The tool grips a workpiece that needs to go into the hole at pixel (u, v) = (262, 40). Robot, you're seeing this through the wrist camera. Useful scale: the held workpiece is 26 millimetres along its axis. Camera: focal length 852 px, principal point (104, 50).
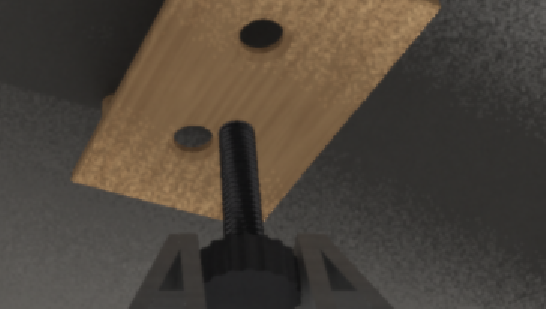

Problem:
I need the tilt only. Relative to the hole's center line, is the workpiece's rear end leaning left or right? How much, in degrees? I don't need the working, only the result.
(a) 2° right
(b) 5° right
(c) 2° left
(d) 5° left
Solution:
c
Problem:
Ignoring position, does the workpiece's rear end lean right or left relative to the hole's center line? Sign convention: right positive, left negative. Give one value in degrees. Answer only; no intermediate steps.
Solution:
-2
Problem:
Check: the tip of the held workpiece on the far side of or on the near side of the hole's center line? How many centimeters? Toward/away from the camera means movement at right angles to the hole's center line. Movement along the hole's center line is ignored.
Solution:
Far side, 0.9 cm
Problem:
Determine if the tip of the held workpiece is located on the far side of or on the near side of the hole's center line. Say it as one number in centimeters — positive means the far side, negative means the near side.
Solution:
0.9
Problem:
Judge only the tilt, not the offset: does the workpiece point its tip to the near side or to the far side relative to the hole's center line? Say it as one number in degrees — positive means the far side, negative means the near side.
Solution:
0
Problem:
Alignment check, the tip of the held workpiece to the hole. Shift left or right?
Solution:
Right
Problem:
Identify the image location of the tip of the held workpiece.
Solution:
(236, 131)
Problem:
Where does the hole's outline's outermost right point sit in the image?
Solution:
(285, 37)
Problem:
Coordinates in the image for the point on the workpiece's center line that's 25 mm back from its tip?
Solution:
(248, 293)
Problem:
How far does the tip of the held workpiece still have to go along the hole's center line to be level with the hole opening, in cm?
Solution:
0.7 cm
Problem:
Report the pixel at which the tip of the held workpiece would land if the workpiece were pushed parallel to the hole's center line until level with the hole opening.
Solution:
(232, 93)
